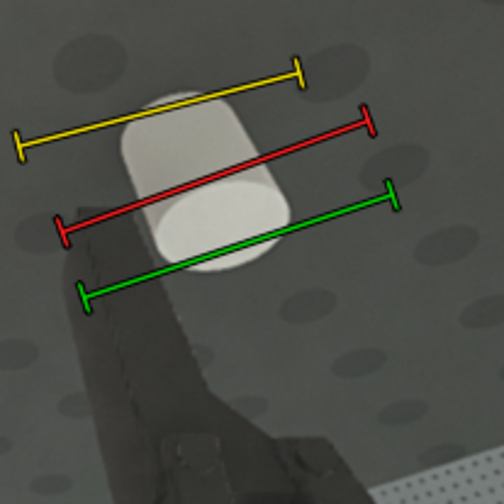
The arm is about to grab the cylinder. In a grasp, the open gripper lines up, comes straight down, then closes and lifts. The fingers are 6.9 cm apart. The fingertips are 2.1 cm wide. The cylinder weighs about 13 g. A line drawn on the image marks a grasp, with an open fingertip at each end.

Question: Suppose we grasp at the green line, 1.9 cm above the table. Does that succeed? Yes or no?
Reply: No
